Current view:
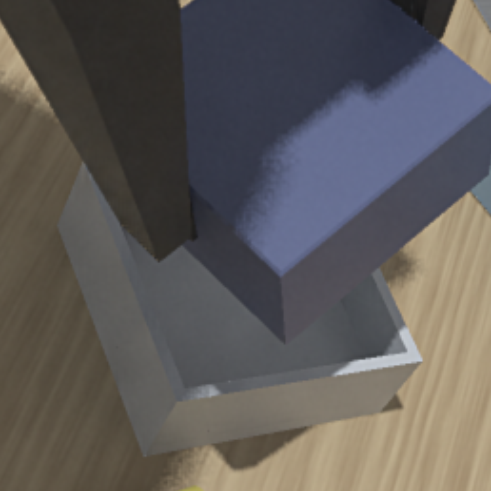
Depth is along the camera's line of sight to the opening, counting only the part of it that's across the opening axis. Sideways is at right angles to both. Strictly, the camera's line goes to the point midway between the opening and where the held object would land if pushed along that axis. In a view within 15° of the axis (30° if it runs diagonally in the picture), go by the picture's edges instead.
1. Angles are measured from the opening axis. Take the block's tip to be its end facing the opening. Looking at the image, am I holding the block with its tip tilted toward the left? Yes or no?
No
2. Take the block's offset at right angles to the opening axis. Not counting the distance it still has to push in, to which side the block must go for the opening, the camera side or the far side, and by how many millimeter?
To the far side, 5 mm.
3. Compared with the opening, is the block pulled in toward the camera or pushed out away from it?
Pulled in
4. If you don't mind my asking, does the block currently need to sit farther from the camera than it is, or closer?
farther
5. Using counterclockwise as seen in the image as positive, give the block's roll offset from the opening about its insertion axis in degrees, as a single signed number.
21
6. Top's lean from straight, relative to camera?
18° toward the camera.
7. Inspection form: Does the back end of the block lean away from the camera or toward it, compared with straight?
The back end leans 18° toward the camera.
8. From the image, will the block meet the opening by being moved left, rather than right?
No
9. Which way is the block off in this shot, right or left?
It's off to the left.
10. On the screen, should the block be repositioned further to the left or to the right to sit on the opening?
It should be repositioned further to the right.
